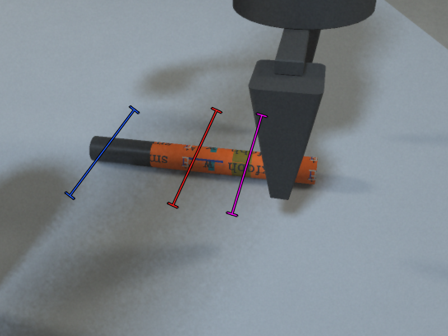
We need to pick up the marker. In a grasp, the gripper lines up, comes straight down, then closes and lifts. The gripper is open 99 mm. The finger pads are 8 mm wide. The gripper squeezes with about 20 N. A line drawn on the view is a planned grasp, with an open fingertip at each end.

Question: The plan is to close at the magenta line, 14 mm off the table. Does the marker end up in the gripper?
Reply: No.
